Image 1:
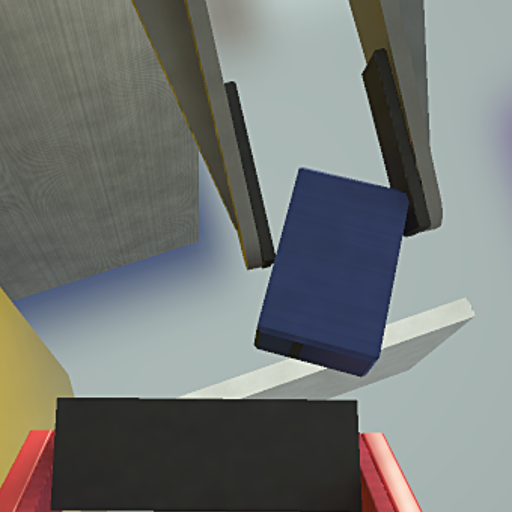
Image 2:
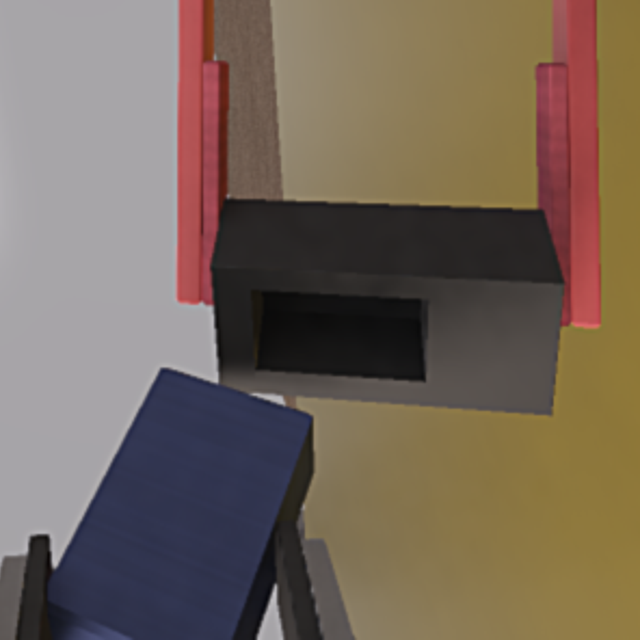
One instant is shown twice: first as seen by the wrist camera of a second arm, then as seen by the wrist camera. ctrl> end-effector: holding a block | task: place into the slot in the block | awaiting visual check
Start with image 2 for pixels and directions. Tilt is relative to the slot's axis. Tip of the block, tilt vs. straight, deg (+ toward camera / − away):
11°
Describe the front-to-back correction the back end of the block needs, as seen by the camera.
Leaning toward the camera
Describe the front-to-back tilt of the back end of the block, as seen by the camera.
Leaning away from the camera
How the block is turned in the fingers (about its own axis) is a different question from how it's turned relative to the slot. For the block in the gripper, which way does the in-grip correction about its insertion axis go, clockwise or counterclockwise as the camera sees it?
clockwise
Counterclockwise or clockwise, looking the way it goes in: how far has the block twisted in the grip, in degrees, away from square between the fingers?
counterclockwise, 5 degrees
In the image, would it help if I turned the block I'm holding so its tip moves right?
No
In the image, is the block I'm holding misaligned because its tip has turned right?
Yes
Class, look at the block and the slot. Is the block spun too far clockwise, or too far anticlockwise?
clockwise
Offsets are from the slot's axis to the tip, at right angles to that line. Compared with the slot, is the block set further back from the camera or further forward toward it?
Further back
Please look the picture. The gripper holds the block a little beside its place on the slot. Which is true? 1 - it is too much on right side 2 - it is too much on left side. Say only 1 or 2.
2
